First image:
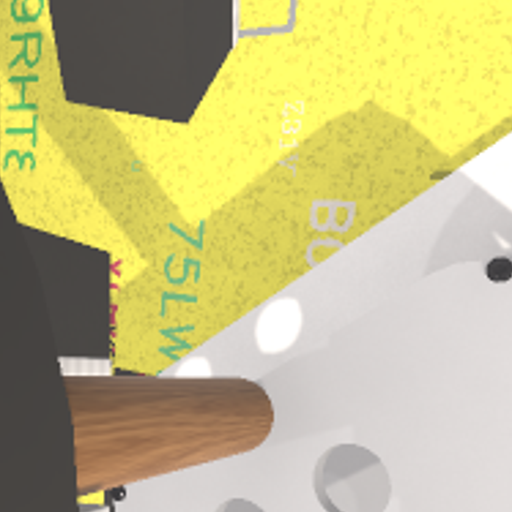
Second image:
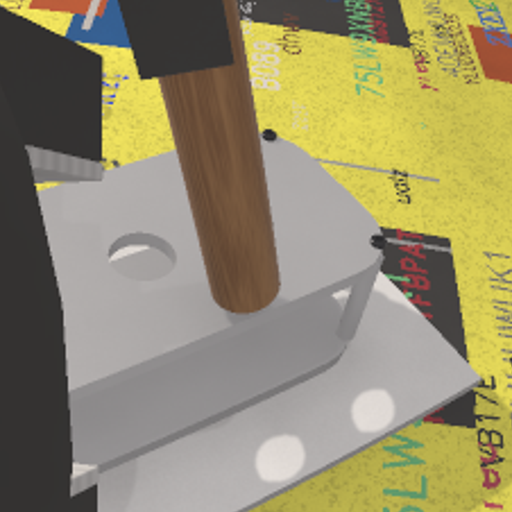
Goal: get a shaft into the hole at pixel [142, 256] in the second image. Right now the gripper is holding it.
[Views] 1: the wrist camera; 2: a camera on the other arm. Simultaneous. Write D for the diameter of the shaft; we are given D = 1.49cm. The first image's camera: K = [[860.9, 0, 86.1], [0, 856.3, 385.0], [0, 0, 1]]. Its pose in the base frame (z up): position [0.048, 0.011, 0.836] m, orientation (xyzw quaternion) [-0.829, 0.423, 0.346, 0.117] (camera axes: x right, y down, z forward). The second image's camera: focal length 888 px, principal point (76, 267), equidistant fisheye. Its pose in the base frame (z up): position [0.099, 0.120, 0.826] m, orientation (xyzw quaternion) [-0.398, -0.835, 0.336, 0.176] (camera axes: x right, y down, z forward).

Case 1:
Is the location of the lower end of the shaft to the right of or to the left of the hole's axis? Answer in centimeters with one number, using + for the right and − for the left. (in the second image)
2.30
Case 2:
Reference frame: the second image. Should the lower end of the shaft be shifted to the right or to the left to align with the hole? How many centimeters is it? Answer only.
Left, 2.30 cm
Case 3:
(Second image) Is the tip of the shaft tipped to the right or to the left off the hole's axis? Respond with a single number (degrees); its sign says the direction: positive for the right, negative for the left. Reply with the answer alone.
15
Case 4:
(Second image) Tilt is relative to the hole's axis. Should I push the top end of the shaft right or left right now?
Right
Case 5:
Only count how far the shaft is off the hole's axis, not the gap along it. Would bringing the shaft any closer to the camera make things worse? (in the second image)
Yes
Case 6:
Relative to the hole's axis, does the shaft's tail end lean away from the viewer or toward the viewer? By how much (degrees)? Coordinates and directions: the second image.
Toward, 9 degrees
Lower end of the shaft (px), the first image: (235, 415)
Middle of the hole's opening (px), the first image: (350, 484)
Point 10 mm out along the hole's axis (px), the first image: (325, 494)
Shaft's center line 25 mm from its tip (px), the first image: (193, 420)
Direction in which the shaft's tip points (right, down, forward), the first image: [0.44, -0.01, 0.90]
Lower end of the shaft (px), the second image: (245, 284)
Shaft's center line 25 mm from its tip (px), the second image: (230, 205)
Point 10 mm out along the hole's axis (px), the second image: (146, 222)
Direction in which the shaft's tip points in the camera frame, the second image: [0.26, 0.61, 0.75]
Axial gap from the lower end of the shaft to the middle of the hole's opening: 0.52 cm
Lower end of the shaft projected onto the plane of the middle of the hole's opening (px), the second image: (241, 301)
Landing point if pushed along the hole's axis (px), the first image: (250, 412)
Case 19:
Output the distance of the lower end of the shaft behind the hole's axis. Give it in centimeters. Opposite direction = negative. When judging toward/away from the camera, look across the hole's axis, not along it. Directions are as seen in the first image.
1.57
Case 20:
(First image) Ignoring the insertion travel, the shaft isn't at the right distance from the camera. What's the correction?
Bring it closer to the camera.
